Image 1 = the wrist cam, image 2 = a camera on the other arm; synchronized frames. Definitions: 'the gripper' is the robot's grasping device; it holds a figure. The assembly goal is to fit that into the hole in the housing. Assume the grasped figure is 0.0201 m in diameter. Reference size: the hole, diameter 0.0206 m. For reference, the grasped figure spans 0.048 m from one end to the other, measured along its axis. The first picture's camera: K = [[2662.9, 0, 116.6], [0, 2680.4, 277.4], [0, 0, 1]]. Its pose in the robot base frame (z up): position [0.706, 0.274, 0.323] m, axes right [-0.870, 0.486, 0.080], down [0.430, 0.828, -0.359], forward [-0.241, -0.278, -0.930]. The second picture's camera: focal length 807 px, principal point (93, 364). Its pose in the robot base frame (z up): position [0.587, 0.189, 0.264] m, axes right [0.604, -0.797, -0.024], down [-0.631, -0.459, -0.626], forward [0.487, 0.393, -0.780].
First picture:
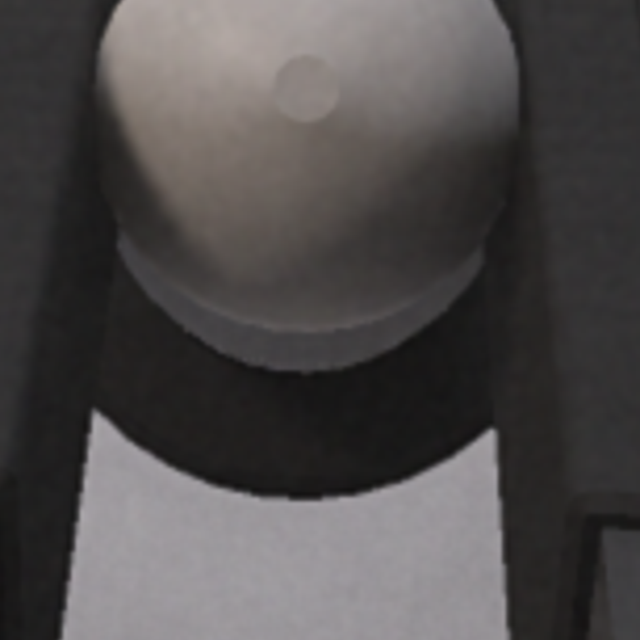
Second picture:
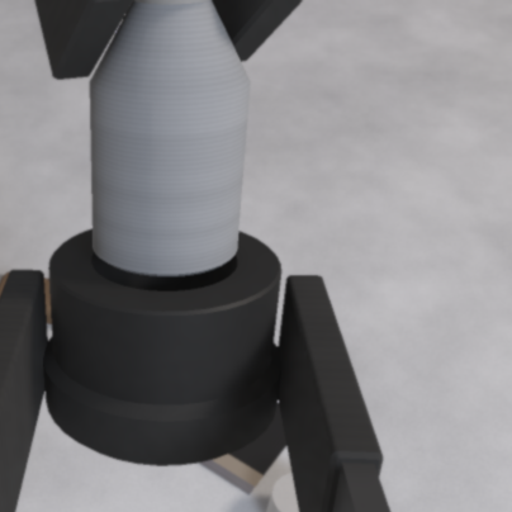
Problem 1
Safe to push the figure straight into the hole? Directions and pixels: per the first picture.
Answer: Yes. It's lined up and straight, so slide it straight in.
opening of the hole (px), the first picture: (301, 195)
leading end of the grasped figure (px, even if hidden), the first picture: (302, 193)
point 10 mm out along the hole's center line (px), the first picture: (302, 180)
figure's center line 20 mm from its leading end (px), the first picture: (303, 159)
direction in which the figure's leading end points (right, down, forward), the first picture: [0.07, 0.05, 1.00]
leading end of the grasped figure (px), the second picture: (164, 247)
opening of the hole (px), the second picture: (164, 259)
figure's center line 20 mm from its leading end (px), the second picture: (168, 100)
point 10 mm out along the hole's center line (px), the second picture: (166, 190)
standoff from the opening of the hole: 0.0018 m
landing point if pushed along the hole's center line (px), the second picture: (164, 259)
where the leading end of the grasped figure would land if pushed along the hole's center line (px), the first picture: (301, 195)
